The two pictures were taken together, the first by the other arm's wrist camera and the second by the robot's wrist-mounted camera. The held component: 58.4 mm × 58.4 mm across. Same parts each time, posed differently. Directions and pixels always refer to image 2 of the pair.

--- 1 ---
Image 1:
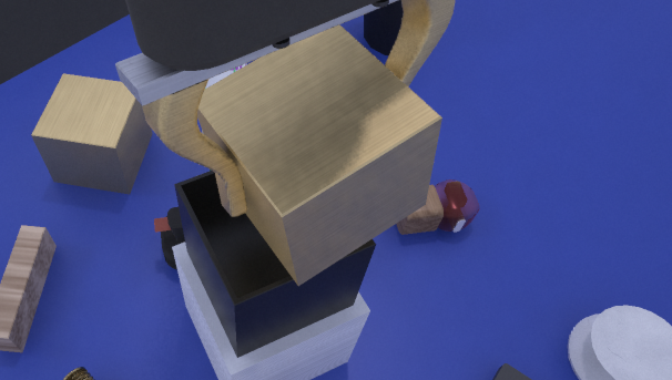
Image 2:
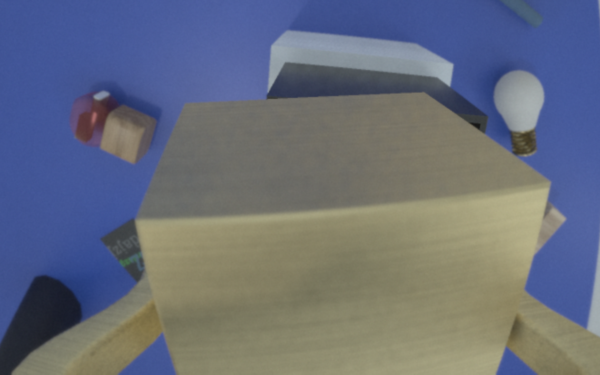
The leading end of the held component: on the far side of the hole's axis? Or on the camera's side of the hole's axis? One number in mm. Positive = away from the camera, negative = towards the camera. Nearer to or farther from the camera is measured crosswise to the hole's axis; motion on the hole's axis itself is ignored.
-9.8
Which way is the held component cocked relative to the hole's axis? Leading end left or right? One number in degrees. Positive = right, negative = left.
-9
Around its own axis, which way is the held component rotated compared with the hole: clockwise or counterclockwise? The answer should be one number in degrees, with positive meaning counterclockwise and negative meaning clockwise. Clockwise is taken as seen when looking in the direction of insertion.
+6
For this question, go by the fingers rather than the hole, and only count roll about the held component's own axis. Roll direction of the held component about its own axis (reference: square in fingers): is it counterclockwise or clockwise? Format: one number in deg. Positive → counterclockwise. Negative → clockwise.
0
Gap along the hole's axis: 13.0 mm

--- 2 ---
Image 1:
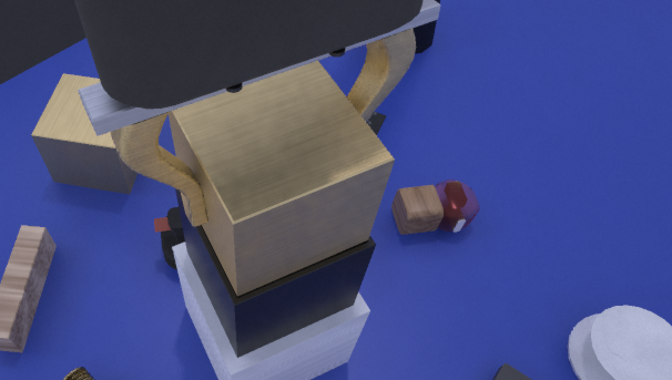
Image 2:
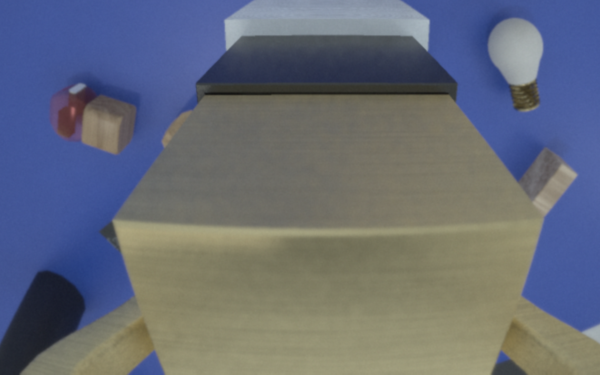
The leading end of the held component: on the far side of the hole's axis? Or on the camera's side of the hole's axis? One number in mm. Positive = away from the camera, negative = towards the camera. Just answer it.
0.0
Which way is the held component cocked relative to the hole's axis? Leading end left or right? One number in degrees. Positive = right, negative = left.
0
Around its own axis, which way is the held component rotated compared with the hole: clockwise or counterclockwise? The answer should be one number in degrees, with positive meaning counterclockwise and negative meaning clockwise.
0
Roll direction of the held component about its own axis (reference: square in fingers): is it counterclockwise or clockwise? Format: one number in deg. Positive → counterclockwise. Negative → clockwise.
0
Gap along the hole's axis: 0.4 mm
